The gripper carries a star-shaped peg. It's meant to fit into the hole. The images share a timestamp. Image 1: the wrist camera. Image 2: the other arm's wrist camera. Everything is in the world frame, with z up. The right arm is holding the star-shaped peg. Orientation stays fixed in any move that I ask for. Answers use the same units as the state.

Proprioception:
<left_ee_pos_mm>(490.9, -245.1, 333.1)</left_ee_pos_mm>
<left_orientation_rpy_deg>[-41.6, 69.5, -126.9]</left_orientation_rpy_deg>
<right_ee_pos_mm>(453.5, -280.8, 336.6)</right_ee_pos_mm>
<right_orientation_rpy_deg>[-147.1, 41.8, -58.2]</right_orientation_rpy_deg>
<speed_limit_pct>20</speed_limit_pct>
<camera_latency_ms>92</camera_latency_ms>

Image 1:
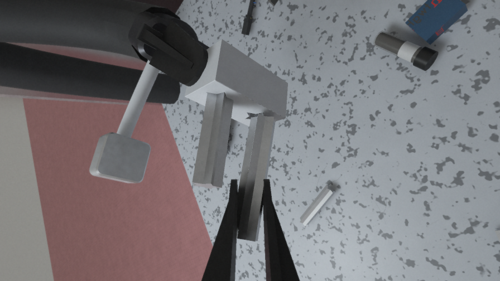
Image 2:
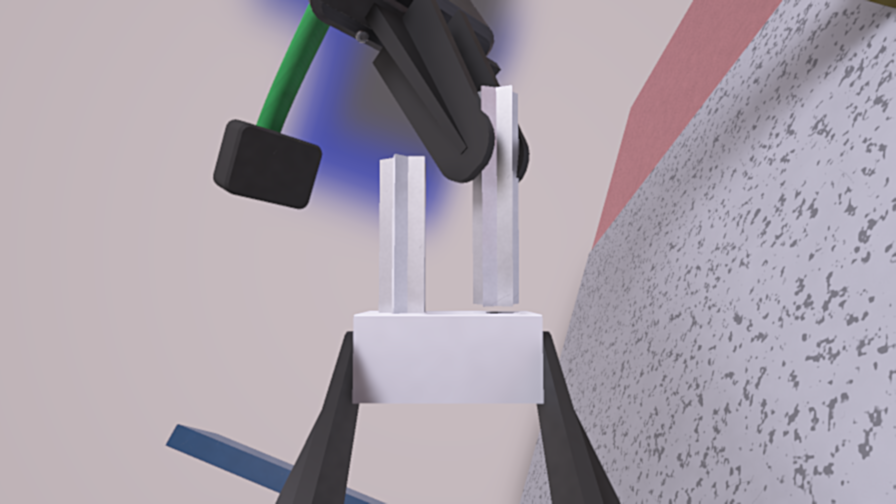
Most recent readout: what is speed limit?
20%
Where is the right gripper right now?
(453.5, -280.8, 336.6)
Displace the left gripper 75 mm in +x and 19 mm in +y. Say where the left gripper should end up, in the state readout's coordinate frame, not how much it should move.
(565.9, -226.1, 333.1)
